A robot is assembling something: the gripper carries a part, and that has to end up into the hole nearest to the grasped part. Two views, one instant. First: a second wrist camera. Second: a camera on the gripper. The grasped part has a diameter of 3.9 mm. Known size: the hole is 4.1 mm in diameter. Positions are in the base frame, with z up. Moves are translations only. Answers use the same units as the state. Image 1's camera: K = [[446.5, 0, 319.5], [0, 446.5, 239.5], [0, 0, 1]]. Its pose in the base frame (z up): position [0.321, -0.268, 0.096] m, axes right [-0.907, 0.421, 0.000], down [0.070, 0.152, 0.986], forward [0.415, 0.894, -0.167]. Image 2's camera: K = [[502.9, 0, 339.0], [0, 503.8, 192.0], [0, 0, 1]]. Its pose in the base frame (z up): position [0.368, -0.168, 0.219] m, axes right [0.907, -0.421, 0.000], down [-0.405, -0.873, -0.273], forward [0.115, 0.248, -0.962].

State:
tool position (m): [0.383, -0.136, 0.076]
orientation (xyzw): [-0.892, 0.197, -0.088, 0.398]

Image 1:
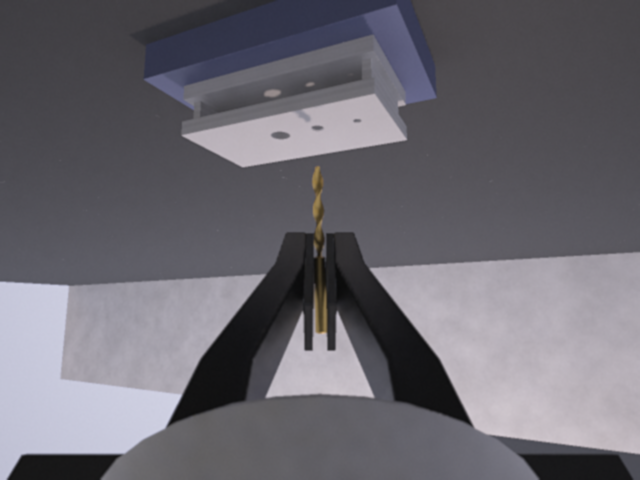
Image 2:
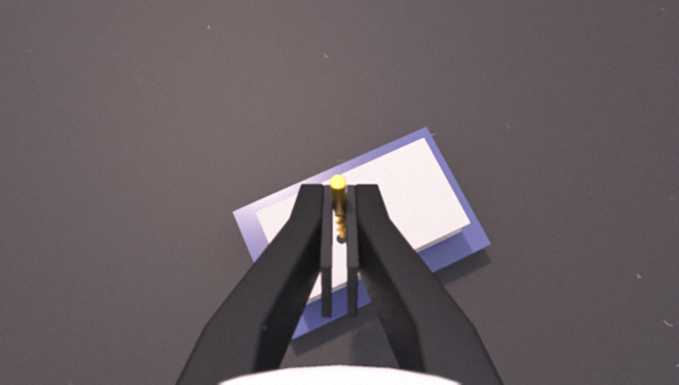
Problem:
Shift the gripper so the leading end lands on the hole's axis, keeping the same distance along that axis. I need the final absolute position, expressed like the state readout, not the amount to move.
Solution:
[0.383, -0.136, 0.076]
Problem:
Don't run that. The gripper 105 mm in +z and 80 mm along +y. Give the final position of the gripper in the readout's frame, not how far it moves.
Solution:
[0.383, -0.056, 0.181]
